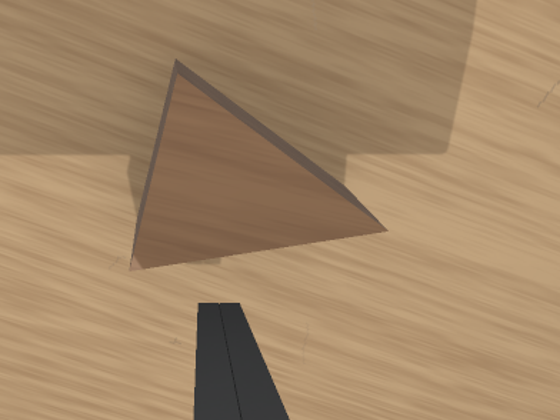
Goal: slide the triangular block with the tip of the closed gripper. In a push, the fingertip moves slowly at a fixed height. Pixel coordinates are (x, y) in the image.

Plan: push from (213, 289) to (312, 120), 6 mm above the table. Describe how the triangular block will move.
It slides, and turns counterclockwise by about 45° (seen from above).
